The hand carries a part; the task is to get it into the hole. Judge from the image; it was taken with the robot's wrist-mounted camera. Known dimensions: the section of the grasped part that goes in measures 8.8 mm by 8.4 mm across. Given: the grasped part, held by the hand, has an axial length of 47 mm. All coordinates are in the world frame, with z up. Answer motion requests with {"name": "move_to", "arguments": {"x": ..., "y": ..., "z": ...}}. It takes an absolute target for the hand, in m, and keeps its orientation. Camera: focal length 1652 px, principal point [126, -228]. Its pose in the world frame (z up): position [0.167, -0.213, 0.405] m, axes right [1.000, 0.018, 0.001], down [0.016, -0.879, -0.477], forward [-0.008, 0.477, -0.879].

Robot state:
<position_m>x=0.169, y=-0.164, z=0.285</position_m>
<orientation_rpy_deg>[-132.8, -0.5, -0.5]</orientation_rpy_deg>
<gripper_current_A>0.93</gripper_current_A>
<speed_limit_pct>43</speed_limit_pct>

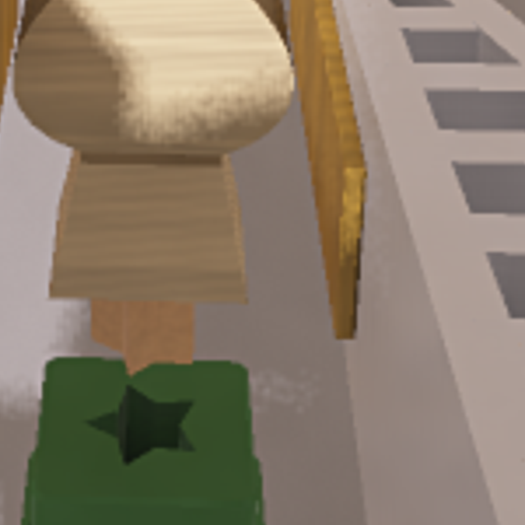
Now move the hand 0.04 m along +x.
{"name": "move_to", "arguments": {"x": 0.209, "y": -0.164, "z": 0.285}}
